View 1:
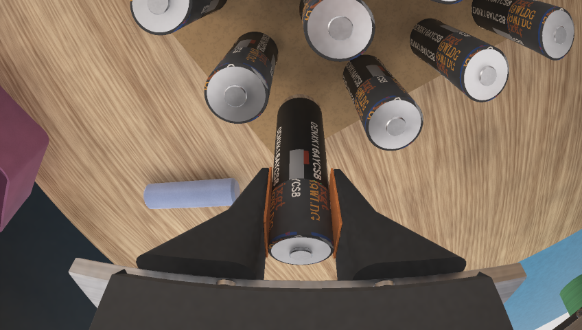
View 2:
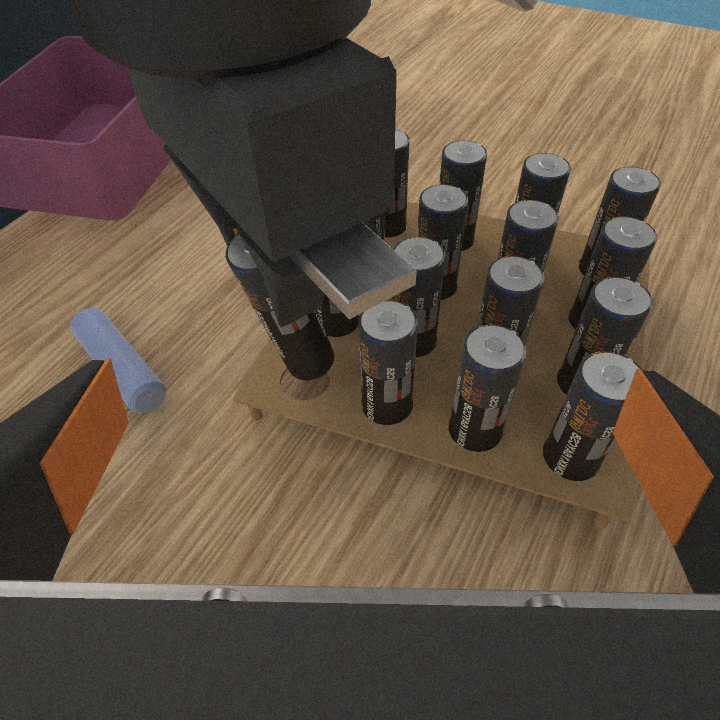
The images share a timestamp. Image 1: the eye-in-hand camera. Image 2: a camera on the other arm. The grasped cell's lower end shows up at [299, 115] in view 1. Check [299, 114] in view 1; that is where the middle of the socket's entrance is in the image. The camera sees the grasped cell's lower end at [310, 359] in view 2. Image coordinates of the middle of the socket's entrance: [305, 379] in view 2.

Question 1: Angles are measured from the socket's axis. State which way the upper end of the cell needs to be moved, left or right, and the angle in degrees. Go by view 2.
Right, 10 degrees
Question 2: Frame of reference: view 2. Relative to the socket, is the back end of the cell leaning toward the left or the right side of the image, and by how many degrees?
Toward the left side, 10 degrees
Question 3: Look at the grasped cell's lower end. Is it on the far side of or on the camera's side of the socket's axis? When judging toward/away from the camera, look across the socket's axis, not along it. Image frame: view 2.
Far side
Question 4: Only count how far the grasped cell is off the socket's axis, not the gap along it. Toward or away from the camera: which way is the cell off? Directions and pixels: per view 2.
Away from the camera
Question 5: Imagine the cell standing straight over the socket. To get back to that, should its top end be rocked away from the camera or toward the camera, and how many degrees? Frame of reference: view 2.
Away from the camera, 5 degrees.
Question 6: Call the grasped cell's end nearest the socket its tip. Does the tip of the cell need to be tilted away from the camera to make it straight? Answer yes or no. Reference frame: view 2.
no
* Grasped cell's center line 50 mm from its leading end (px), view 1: [300, 201]
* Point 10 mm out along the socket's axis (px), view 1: [300, 123]
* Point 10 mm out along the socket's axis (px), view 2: [302, 365]
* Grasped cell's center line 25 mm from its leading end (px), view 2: [294, 325]
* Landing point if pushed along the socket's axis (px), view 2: [313, 374]
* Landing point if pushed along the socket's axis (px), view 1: [299, 106]
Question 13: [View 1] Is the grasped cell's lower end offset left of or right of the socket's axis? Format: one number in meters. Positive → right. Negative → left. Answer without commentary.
0.0000
